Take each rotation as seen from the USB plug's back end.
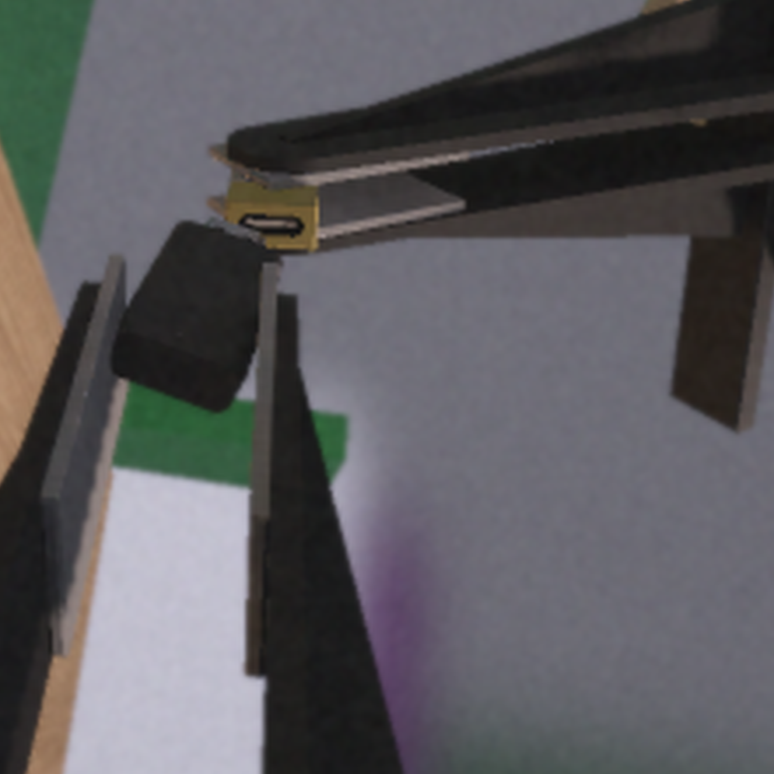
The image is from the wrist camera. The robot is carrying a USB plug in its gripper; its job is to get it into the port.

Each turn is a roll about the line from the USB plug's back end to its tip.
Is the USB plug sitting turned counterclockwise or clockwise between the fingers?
Clockwise
